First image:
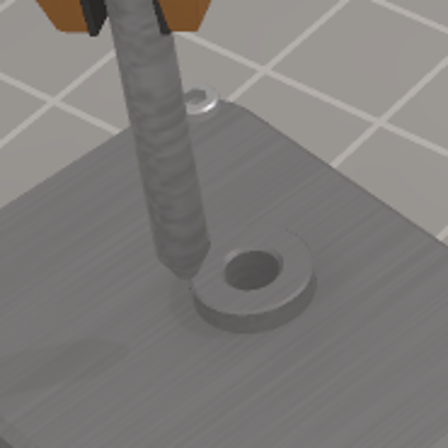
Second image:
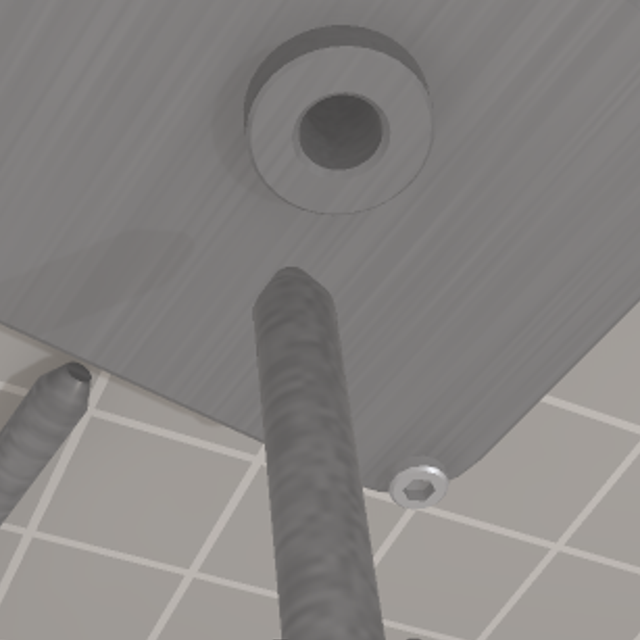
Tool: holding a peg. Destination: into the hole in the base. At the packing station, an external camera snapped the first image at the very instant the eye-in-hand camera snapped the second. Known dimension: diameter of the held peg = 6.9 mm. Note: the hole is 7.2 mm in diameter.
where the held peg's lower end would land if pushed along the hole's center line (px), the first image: (195, 314)
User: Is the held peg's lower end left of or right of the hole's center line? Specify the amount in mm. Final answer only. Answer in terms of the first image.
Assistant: left, 8 mm
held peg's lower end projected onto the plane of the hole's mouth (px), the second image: (284, 228)
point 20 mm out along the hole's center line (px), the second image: (366, 276)
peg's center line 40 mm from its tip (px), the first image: (141, 28)
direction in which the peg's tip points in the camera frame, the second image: [-0.10, -0.72, 0.69]
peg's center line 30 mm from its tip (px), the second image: (320, 532)
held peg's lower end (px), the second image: (290, 282)
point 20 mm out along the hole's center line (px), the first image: (232, 155)
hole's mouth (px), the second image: (341, 137)
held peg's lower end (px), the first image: (186, 270)
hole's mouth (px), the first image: (251, 267)
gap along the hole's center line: 8 mm
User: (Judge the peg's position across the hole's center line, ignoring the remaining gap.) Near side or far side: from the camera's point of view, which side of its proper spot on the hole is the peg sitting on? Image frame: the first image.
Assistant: Near side
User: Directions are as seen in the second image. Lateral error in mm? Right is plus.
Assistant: -6 mm
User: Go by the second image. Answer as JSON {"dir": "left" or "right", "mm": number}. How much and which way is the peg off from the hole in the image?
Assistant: {"dir": "left", "mm": 6}
